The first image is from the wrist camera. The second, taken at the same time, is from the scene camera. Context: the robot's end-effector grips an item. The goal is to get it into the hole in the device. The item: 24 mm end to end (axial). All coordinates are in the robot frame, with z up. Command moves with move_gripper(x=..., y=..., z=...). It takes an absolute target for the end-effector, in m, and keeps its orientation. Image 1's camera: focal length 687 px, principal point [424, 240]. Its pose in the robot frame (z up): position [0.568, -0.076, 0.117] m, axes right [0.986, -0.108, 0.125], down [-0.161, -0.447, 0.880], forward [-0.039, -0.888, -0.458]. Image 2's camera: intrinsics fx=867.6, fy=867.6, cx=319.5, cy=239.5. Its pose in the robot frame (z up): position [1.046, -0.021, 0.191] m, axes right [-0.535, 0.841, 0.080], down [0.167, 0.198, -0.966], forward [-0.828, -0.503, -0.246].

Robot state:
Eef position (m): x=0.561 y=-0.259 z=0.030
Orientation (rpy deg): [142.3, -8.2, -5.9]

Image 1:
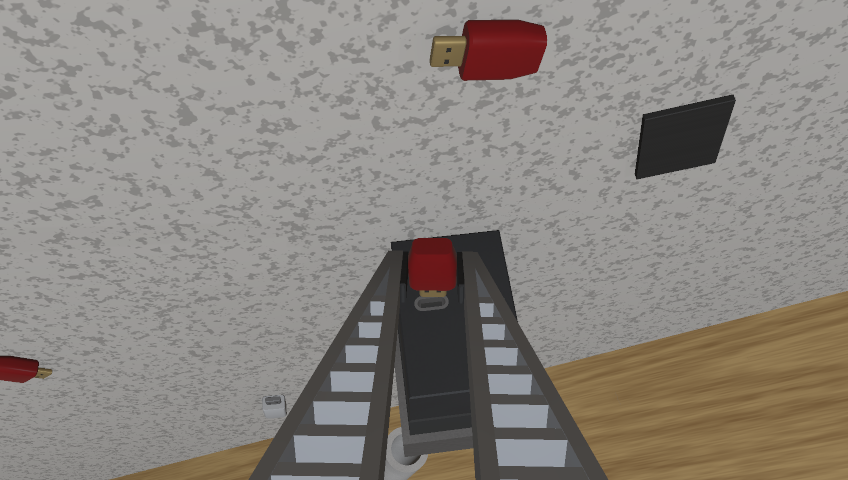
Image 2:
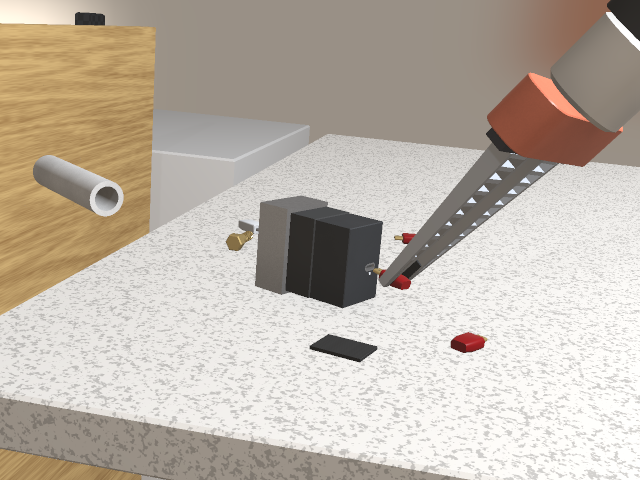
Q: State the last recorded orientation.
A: [142.3, -8.2, -5.9]
